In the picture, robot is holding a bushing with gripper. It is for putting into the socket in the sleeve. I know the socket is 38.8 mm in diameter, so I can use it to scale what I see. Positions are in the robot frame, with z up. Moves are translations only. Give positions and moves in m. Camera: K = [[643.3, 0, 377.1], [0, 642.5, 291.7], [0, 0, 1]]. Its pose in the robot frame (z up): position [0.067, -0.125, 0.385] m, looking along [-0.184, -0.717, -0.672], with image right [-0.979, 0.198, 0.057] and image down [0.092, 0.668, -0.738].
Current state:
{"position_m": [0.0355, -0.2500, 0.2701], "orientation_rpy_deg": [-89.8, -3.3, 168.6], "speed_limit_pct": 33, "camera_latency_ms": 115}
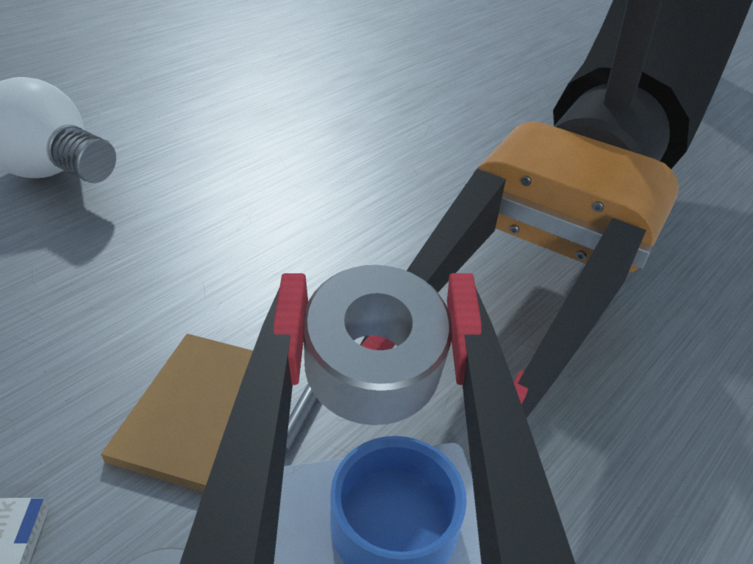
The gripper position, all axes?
[0.0355, -0.2500, 0.2701]
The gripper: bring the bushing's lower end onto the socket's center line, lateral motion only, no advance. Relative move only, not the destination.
[-0.0103, 0.0079, 0.0000]
